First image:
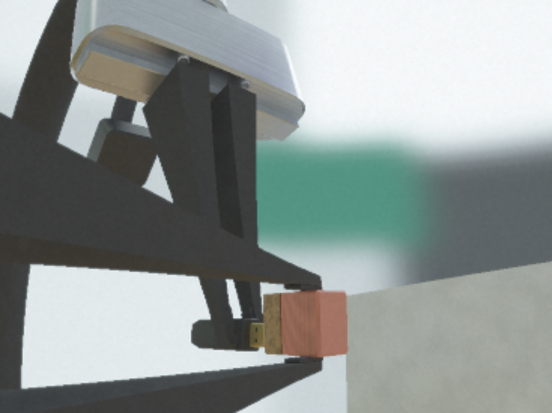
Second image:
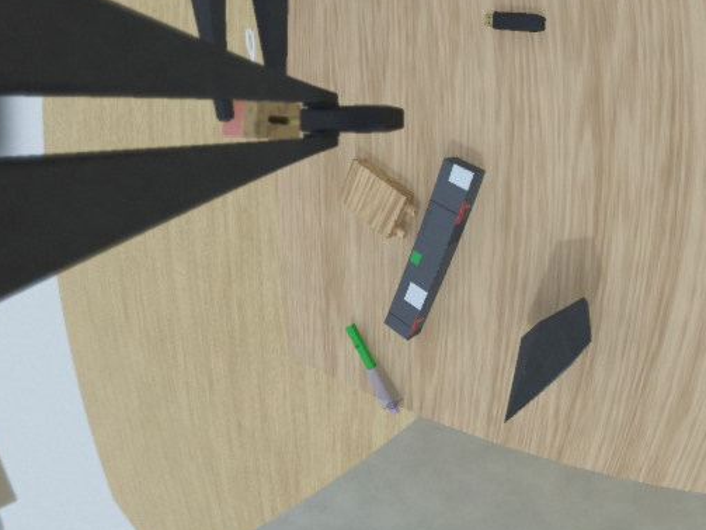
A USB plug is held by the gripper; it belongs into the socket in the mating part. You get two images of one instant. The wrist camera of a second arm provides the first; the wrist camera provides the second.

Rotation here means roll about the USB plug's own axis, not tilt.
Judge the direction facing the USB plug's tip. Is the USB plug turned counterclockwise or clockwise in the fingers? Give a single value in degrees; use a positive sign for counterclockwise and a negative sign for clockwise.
+1
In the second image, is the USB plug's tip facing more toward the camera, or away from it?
away
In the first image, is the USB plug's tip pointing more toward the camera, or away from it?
toward
